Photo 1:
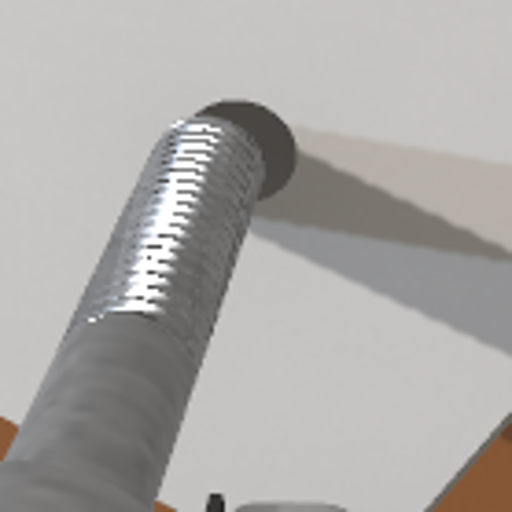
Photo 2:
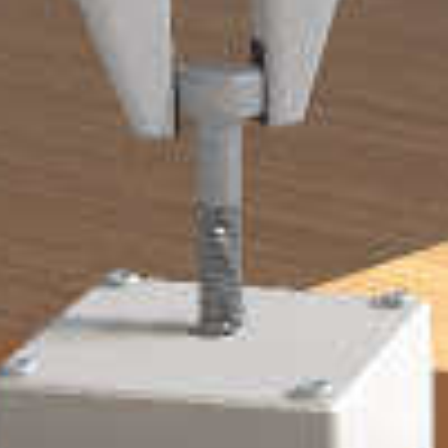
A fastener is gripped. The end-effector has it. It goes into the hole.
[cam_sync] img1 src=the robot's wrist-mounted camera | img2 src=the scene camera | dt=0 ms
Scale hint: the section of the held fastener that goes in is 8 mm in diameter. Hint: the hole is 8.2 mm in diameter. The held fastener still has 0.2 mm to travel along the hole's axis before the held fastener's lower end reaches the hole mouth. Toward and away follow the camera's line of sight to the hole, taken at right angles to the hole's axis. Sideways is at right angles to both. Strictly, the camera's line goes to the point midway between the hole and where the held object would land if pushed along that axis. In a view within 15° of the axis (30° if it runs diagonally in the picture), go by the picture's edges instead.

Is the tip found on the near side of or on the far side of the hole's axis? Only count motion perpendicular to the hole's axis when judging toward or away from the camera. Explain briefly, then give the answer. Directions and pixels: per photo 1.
Photo 1: tip at (209, 162), hole at (238, 152)
Photo 2: tip at (221, 327), hole at (211, 331)
Let g be the gap along the axis, d the offset away from photo 1's camera, and s the offset to the right in photo 1
s ≈ -1.7 mm
In photo 1 it looks 1.2 mm out along the axis: 0.51 g + 0.86 d + 0.01 s = 1.2
In photo 2 it looks 0.6 mm out along the axis: 0.96 g + 0.28 d + 0.01 s = 0.6
Solving: g = 0.3 mm, d = 1.3 mm
Final answer: Far side
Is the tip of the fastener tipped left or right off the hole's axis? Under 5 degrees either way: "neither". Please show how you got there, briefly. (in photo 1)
Tip at (209, 162)
30 mm back along its center line: (89, 459)
If it were straight, that would be at (102, 459)
The difference has a component of 11.5 px left
At about 19.86 px/mm, that's 11.5 / 19.86 = 0.6 mm
Its rear end leans asin(0.6 / 30) = 1° that way, so its tip points right
Final answer: neither
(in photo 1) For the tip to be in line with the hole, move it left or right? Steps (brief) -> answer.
Tip at (209, 162), hole at (238, 152)
Gap along the axis ≈ 0.2 mm
Pushed straight in, it lands at (210, 160)
Its miss has a component of 24.0 px left
Scale that way ≈ 14.4 px/mm
Offset = 24.0 / 14.4 = 1.7 mm
Final answer: Right
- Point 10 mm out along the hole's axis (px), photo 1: (212, 230)
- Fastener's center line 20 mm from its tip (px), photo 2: (219, 216)
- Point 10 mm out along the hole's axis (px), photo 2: (209, 276)
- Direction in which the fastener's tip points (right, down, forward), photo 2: [-0.06, 0.92, 0.38]
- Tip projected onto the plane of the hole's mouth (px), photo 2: (221, 329)
